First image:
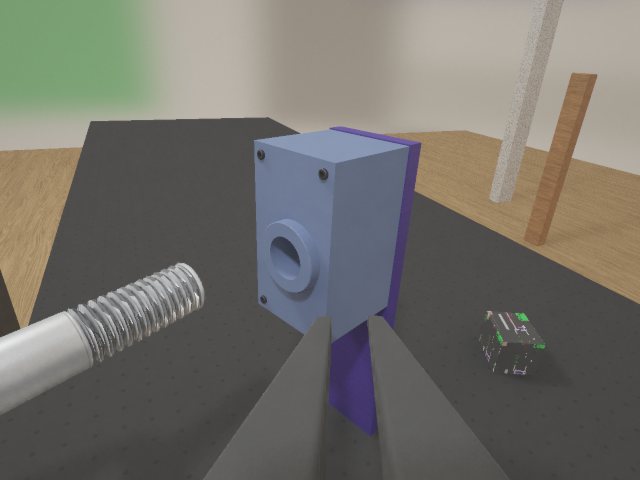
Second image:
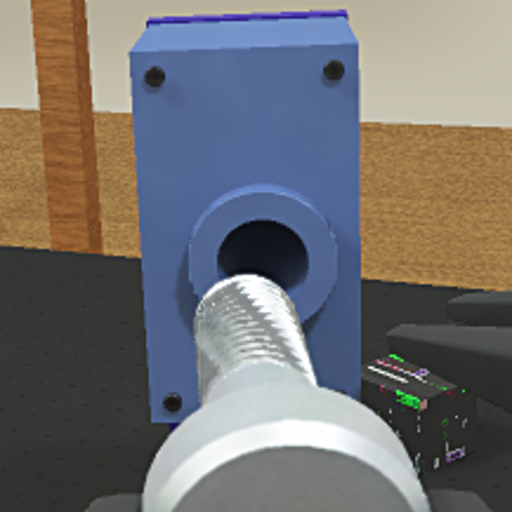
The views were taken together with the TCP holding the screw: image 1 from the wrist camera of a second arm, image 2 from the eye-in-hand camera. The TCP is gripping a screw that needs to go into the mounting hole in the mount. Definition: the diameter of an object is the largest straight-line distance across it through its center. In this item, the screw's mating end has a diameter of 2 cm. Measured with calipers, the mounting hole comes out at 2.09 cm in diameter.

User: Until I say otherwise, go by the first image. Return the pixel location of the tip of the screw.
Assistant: [190, 285]
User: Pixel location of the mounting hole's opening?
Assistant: [284, 258]
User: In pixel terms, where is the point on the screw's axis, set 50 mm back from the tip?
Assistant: [45, 354]
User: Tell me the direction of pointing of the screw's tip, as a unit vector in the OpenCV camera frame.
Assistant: [0.63, -0.33, 0.70]
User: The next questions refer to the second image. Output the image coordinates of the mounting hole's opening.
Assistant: [262, 263]
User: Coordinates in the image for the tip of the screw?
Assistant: [245, 321]
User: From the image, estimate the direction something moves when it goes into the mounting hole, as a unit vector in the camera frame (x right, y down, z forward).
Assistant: [0.06, -0.30, 0.95]
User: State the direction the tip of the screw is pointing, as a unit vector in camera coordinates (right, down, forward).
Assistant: [-0.03, -0.32, 0.95]
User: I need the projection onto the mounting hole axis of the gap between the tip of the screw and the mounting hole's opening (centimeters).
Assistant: 4.52 cm
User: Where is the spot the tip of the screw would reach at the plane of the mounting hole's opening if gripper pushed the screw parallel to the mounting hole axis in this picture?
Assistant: [248, 252]
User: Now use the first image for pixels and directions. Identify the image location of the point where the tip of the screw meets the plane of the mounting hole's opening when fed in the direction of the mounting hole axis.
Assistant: [280, 250]
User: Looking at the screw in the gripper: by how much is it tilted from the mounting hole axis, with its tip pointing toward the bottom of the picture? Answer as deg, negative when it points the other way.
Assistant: -3.9
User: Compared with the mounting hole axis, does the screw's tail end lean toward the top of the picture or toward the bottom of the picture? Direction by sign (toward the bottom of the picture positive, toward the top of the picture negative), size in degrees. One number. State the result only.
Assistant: 3.9
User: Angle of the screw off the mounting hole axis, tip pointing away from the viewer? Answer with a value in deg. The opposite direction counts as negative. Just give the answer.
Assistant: 3.1
